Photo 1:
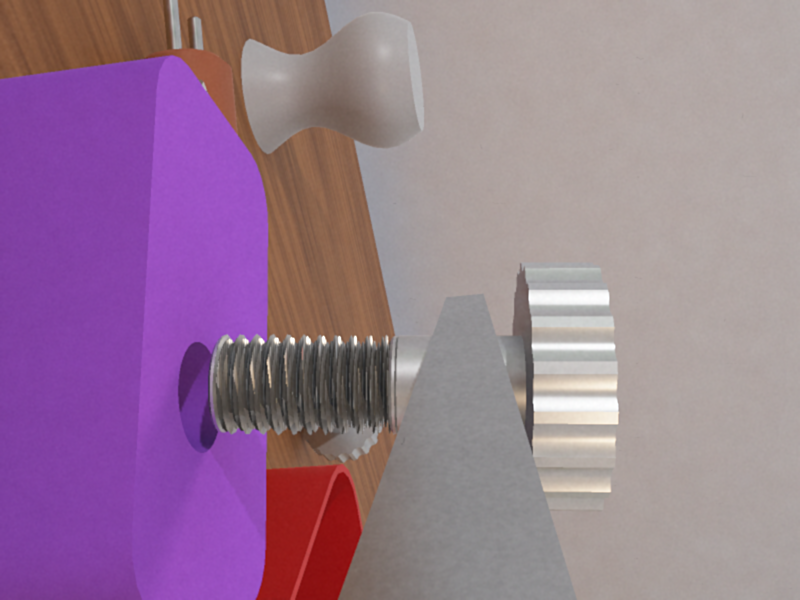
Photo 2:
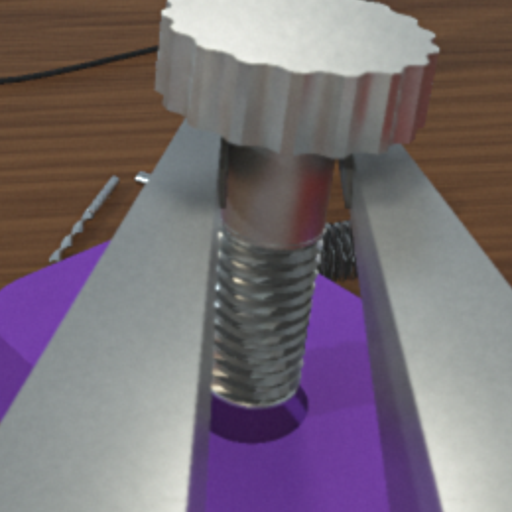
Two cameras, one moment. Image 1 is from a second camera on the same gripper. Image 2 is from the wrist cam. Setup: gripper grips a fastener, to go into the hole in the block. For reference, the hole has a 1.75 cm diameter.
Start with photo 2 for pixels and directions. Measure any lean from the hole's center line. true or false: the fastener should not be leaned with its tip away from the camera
false

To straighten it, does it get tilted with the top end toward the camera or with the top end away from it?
Top toward

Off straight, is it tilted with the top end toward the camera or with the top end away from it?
Top away

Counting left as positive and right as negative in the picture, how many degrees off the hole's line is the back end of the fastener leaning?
-7°

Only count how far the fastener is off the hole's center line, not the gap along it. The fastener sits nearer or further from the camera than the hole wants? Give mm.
Further, 2.5 mm.
